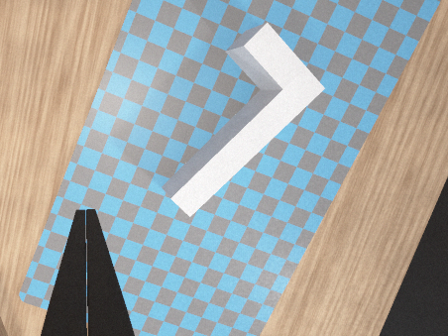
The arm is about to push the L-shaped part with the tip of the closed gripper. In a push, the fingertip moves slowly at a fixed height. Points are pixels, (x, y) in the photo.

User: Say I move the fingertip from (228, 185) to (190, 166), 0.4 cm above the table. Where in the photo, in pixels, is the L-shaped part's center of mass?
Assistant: (242, 122)

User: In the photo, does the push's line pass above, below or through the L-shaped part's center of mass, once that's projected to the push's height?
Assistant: Below it

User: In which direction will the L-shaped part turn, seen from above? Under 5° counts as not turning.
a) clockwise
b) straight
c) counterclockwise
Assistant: a
